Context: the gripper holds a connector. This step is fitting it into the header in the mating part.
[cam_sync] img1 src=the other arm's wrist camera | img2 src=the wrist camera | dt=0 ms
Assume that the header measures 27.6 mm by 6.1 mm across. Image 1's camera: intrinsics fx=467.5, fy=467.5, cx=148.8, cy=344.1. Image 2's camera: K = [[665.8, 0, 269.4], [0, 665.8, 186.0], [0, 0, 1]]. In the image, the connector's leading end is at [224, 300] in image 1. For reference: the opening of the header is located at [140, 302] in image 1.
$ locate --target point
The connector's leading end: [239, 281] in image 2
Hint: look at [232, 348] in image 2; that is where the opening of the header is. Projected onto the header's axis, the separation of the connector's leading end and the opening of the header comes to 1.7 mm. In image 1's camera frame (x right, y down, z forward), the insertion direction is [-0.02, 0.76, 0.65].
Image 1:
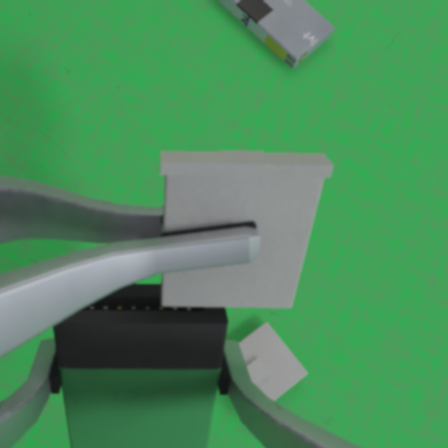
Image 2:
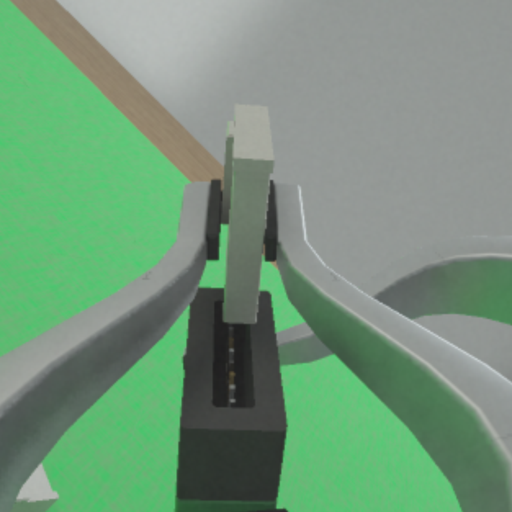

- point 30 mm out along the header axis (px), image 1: [141, 159]
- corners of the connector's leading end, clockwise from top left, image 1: [160, 292], [286, 294], [292, 309], [160, 307]
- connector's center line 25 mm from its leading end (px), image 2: [250, 153]
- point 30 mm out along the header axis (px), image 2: [248, 172]
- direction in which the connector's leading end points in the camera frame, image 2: [-0.09, 0.92, 0.38]
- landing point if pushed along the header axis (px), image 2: [238, 289]
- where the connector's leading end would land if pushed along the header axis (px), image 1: [224, 307]

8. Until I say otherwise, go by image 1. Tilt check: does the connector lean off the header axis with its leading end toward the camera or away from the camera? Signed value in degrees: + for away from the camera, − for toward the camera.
-1

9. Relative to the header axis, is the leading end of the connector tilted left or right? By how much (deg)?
right, 1 deg

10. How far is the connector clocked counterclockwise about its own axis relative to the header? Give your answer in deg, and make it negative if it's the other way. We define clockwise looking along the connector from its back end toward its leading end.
-1

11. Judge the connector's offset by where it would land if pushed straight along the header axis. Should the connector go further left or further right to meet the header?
left

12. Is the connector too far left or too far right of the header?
right
